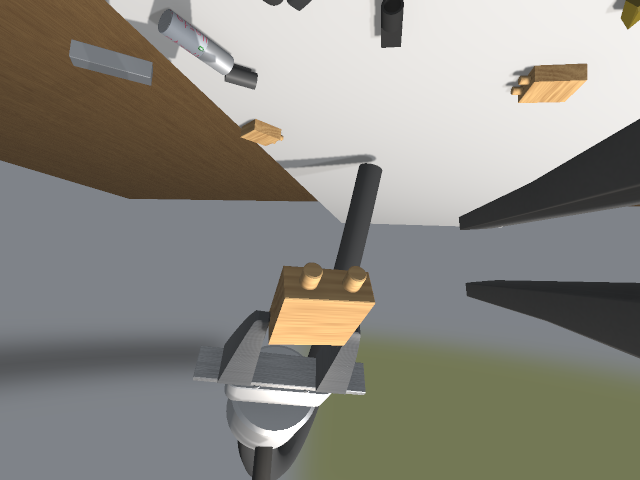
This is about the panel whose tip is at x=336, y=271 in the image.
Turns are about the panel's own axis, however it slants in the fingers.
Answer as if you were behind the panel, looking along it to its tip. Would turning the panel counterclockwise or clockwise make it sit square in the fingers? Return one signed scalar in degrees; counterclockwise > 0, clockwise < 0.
+6
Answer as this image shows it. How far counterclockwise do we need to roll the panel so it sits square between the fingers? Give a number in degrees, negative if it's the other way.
-6
